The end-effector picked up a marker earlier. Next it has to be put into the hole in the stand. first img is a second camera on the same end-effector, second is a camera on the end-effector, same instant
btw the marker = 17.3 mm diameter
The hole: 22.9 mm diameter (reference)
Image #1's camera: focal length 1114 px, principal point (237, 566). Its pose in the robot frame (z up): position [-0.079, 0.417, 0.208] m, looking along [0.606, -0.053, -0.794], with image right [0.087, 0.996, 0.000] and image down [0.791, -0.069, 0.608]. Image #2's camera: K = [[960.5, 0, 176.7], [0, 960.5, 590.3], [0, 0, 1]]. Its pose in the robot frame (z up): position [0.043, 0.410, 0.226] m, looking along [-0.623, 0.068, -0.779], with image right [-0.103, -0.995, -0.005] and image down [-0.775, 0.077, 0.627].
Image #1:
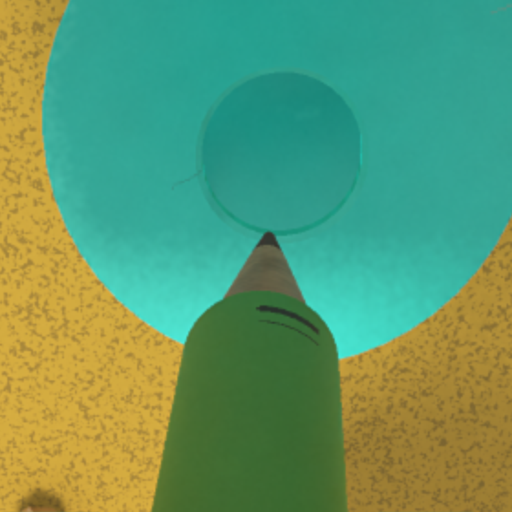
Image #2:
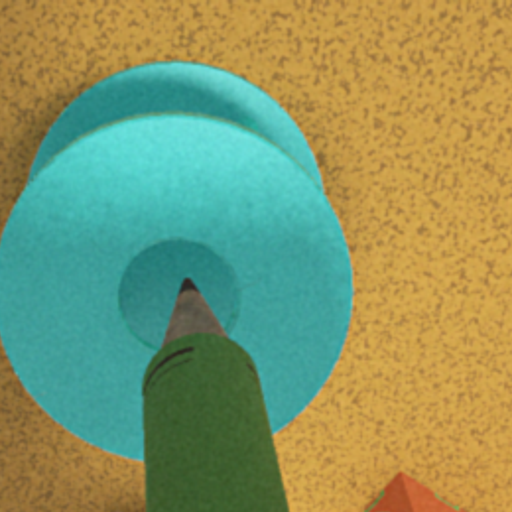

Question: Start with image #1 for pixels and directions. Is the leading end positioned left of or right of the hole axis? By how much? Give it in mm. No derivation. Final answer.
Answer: 2.7 mm left
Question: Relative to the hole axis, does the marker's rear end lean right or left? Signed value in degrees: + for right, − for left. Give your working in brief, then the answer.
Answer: Leading end at (268, 237)
50 mm back along its center line: (257, 410)
If it were straight, that would be at (279, 418)
The difference has a component of 21.7 px left
At about 9.73 px/mm, that's 21.7 / 9.73 = 2.2 mm
Its rear end leans asin(2.2 / 50) = 3° that way, so its leading end points right
=> -3
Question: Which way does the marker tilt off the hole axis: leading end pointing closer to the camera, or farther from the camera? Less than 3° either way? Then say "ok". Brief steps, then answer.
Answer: If it were straight, the marker would be seen about 21° from end-on
It's seen about 20° from end-on
Its rear end leans 21 - 20 = 1° closer to the camera, so its leading end points farther from the camera
=> ok
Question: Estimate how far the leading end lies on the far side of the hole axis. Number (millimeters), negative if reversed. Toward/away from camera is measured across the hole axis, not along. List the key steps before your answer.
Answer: Image #1: leading end at (268, 237), hole at (282, 159)
Image #2: leading end at (187, 282), hole at (177, 301)
Let g be the gap along the axis, d the offset away from image #1's camera, and s the offset to the right in image #1
s ≈ -2.7 mm
In image #1 it looks 9.9 mm out along the axis: 0.3 g + 0.95 d + 0.03 s = 9.9
In image #2 it looks -3.3 mm out along the axis: 0.38 g - 0.92 d + 0.12 s = -3.3
Solving: g = 10.0 mm, d = 7.4 mm
=> 7.4
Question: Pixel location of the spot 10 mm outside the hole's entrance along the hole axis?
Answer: (284, 183)
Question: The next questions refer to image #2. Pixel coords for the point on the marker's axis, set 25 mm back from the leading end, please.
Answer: (195, 344)
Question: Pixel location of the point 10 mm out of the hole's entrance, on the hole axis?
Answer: (177, 322)
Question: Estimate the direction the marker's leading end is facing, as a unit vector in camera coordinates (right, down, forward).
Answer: [-0.04, -0.64, 0.77]
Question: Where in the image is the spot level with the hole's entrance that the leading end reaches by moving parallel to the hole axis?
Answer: (187, 262)
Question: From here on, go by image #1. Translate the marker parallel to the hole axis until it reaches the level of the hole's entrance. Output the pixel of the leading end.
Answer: (267, 212)
